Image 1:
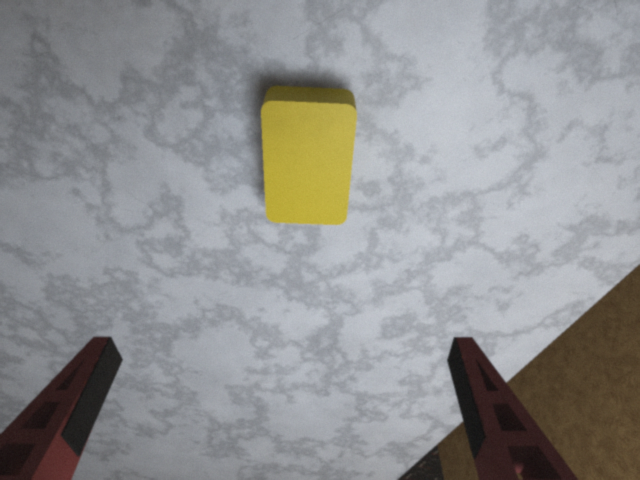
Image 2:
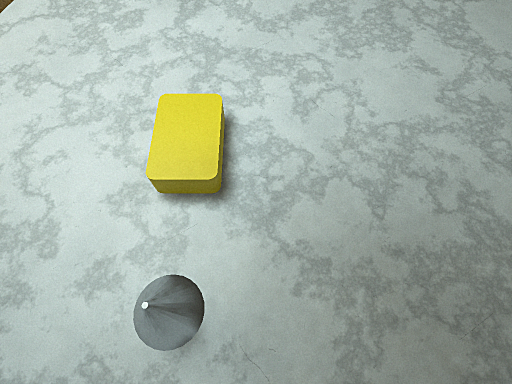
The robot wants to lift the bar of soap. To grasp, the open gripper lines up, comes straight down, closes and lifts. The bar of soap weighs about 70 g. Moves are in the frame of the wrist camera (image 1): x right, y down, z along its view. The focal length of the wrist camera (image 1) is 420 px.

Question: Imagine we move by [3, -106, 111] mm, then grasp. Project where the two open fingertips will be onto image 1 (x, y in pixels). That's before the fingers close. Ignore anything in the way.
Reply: [219, 105] and [393, 103]

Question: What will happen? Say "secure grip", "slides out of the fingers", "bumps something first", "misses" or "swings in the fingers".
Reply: secure grip

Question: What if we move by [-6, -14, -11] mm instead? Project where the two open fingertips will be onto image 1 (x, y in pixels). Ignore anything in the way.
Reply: [72, 308] and [439, 308]

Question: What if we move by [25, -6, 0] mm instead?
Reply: [204, 329] and [537, 329]
